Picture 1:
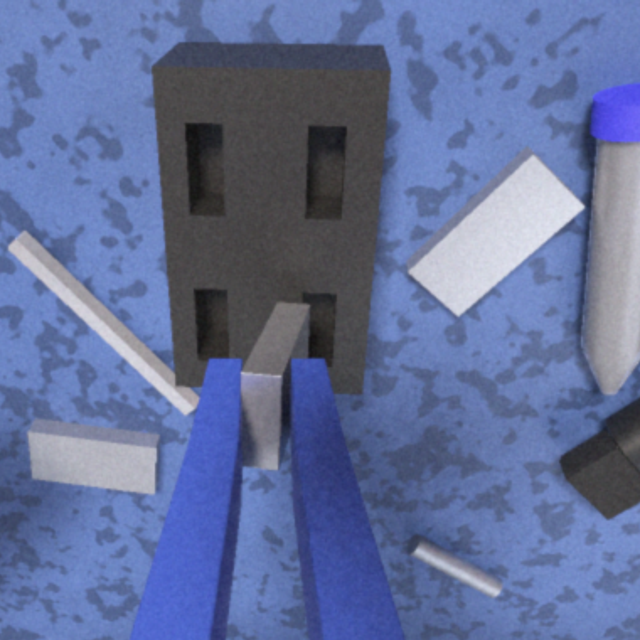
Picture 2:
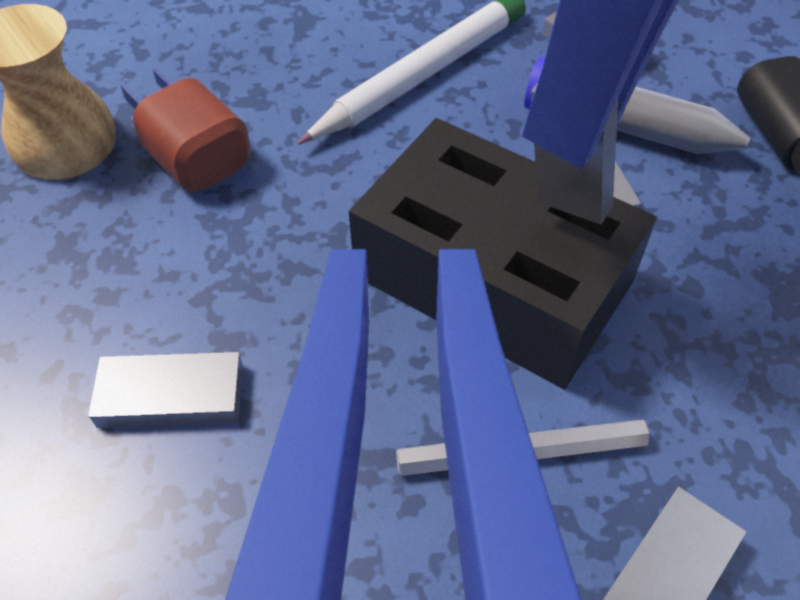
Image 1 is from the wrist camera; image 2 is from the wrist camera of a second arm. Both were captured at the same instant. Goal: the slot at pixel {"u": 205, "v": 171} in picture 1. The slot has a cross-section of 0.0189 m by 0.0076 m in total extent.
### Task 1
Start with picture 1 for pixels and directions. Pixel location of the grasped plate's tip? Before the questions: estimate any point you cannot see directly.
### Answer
(292, 343)

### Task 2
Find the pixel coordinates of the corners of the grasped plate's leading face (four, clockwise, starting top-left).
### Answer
(277, 301), (310, 304), (306, 382), (275, 380)

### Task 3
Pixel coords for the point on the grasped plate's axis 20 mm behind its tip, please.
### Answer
(277, 379)

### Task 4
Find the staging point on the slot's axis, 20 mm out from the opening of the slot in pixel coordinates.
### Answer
(189, 203)

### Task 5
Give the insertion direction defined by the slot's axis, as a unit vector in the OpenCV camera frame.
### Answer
[0.08, -0.55, 0.83]

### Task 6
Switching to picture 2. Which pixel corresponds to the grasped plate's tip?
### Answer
(574, 204)

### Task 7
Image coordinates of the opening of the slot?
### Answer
(426, 218)

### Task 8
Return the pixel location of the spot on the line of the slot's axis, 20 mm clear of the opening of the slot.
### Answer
(428, 167)

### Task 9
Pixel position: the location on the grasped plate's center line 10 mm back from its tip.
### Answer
(574, 178)

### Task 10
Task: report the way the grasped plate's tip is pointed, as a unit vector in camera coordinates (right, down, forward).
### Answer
[0.17, 0.57, 0.80]

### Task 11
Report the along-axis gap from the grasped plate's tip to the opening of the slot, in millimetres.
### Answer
9.1

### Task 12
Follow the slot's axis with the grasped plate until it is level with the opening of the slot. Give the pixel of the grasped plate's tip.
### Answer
(569, 226)

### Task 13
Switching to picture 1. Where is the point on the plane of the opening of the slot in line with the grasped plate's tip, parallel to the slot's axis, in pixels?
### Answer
(294, 323)

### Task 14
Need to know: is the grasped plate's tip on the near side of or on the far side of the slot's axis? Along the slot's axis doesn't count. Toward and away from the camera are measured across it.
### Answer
far side

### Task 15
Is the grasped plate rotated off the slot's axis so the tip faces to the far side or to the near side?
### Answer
far side

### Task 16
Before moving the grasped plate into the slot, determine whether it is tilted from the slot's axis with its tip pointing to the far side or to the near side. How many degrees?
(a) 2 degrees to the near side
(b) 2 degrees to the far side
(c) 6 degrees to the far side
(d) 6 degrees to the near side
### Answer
c

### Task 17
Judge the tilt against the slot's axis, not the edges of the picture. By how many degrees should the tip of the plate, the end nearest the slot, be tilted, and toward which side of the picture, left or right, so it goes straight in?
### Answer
7° to the left

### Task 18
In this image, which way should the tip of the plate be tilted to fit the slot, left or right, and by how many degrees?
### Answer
Left, 7 degrees

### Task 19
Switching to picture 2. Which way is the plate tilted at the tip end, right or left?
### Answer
Right

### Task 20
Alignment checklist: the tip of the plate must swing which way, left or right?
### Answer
left
